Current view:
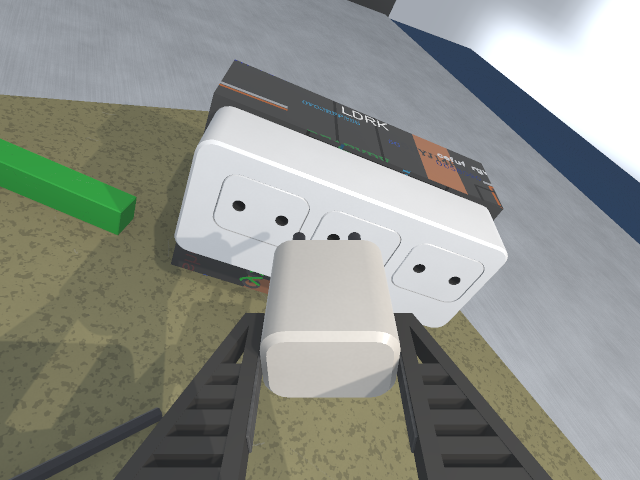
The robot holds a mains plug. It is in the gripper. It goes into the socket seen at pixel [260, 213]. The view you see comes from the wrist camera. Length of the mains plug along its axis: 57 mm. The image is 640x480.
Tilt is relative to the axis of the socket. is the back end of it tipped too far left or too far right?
right
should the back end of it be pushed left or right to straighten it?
left
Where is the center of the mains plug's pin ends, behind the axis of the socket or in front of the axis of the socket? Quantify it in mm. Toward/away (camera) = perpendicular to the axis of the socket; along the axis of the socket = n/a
18 mm in front
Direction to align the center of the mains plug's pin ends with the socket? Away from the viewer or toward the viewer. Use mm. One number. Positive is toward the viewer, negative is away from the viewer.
-18
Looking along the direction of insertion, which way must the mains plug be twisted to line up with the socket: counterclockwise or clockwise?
clockwise
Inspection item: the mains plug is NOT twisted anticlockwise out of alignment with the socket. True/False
False
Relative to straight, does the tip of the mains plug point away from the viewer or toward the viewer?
away
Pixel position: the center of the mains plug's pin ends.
[326, 236]
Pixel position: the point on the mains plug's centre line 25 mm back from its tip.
[327, 283]
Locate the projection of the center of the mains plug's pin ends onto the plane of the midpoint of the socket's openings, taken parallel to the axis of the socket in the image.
[329, 188]
